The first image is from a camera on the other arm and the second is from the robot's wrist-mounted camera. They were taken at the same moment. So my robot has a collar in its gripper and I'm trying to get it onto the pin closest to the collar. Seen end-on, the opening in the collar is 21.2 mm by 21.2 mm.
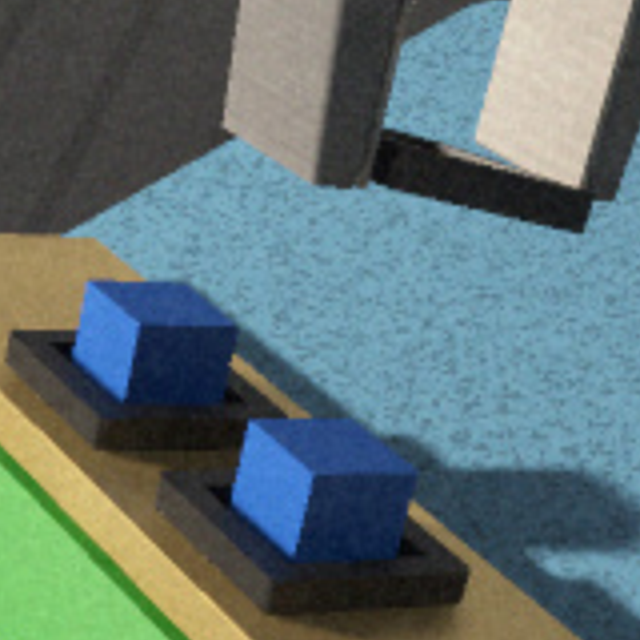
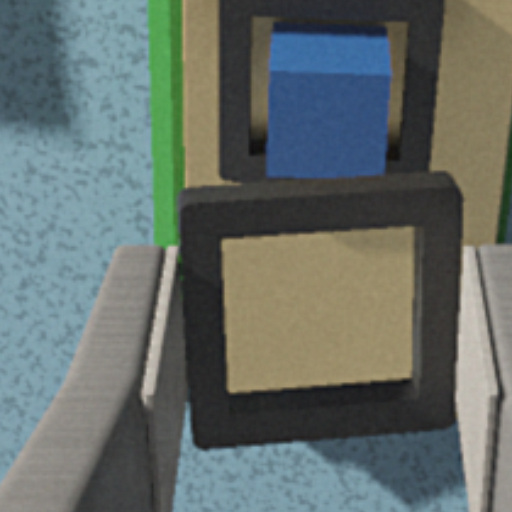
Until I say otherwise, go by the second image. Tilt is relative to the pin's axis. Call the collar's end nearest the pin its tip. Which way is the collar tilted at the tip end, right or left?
Left
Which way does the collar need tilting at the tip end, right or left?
Right
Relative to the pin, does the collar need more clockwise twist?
Yes.
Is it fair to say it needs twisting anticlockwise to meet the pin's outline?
No
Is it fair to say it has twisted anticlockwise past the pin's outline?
Yes
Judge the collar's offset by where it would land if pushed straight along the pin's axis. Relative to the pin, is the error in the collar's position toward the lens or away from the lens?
Away from the lens
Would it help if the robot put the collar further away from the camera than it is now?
No
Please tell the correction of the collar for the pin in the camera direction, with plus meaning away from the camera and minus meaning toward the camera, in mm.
-3.6 mm
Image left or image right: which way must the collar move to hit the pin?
Image right
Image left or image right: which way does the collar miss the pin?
Image left
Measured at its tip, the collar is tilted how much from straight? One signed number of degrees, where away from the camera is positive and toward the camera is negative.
+8°
